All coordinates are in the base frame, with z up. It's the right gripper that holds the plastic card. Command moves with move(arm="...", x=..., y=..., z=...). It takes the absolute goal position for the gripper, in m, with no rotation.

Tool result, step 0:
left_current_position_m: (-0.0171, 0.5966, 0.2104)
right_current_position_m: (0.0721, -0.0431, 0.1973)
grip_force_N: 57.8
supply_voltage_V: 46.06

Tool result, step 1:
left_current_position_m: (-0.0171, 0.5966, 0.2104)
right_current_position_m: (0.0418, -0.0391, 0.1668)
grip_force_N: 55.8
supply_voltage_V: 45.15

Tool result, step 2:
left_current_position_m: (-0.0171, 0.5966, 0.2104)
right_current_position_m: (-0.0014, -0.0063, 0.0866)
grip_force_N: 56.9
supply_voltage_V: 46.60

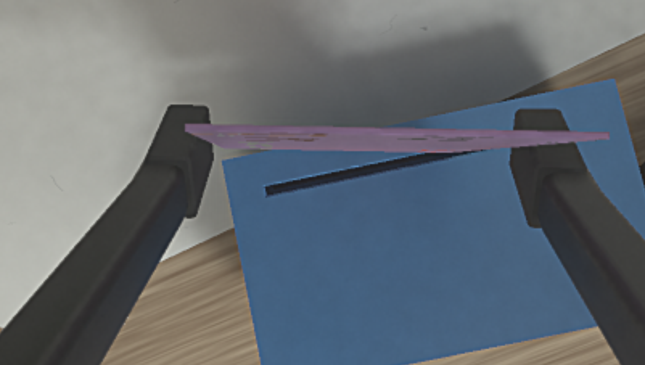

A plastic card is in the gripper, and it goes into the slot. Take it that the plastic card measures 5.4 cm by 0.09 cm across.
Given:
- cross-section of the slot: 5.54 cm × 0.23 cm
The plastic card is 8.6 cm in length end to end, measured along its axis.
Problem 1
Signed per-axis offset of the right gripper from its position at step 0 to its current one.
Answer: (-0.0735, 0.0368, -0.1107)

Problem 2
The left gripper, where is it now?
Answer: (-0.0171, 0.5966, 0.2104)

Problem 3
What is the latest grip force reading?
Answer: 56.9 N

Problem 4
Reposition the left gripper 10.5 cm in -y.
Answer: move(arm="left", x=-0.0171, y=0.4916, z=0.2104)
